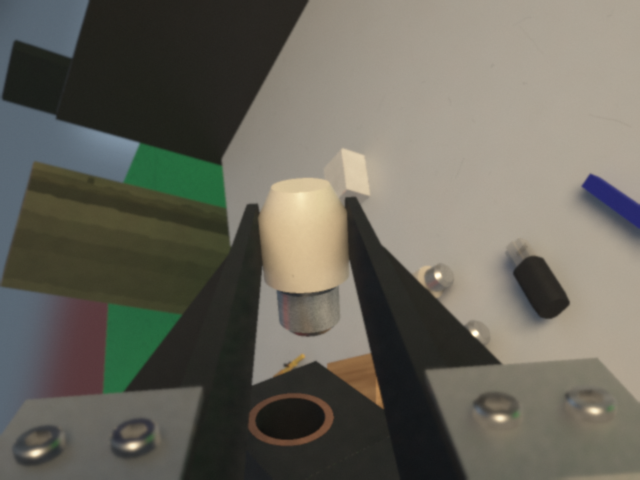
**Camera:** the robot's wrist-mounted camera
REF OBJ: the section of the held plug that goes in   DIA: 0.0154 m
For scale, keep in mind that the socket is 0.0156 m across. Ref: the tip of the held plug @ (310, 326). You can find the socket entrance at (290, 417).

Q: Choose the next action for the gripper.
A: Move the held plug 6 mm left and 23 mm to the near side. Then push it straight in.
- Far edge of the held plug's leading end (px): (309, 317)
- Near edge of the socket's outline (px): (290, 440)
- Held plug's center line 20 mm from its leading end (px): (305, 252)
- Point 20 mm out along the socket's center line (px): (285, 337)
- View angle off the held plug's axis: 63°
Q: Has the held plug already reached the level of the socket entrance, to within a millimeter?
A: No
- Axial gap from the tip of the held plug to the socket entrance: 10 mm
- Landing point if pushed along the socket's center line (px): (312, 362)
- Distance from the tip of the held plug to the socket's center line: 24 mm
